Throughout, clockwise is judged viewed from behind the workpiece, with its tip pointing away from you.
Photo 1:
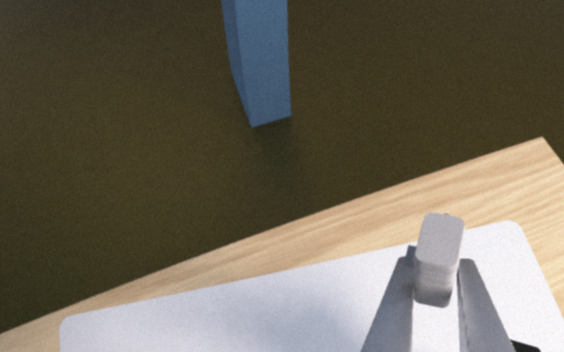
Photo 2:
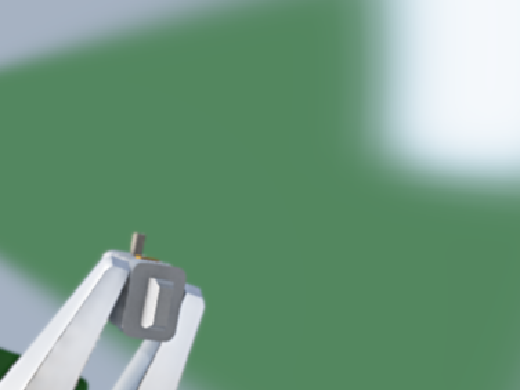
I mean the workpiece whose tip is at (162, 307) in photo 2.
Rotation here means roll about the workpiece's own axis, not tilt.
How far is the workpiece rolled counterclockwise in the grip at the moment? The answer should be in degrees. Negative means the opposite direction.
-11
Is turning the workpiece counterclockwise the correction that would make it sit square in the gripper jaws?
yes
